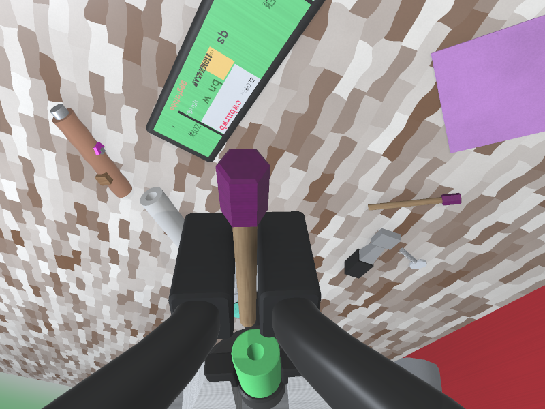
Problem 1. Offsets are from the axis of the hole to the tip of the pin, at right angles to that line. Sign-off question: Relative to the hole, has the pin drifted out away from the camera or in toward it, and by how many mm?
In toward the camera, 3.5 mm

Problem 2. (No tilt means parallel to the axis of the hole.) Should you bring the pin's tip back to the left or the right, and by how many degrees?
The right, 4°

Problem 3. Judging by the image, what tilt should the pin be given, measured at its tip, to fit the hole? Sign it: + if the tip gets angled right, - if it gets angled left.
4°

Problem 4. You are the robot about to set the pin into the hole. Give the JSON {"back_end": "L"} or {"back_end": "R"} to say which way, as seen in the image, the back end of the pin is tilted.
{"back_end": "R"}

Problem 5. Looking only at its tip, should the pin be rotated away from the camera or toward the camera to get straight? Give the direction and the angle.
Toward the camera, 4°
